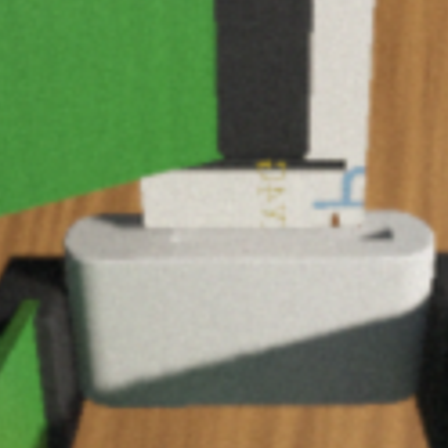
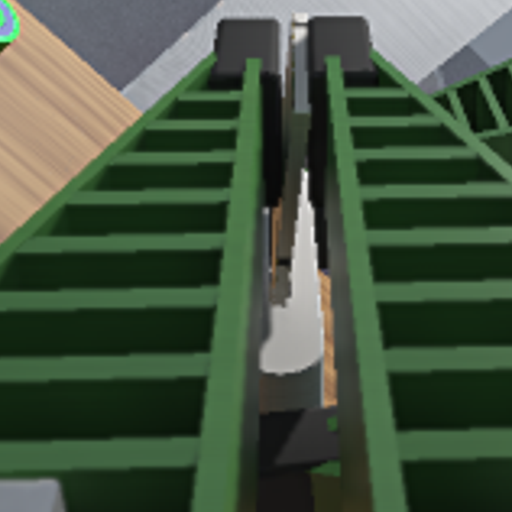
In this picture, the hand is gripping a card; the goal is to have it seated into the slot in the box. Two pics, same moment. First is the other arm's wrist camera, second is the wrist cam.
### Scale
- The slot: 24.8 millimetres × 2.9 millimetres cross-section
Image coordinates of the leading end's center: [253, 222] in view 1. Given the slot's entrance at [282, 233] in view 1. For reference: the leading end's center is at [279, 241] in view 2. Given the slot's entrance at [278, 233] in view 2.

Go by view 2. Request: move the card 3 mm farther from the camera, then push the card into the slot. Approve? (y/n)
No. Swing the card's tail end 6° left, pivoting on its leading end. Roll it 2° counterclockwise, as seen from its tail end. Then make that move, and slide it straight in.
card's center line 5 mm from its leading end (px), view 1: [252, 185]
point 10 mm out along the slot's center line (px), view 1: [284, 154]
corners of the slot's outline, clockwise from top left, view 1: [173, 227], [390, 226], [394, 239], [171, 241]
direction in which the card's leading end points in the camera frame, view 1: [0.02, 0.83, 0.55]
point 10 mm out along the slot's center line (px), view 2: [277, 180]
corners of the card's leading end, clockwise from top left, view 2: [273, 185], [286, 186], [286, 308], [270, 307]
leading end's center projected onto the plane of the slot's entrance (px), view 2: [279, 248]
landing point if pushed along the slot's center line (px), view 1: [253, 234]
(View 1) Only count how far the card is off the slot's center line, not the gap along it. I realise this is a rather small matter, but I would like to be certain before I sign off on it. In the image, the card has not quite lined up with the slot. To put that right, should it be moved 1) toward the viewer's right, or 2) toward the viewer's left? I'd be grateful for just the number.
1
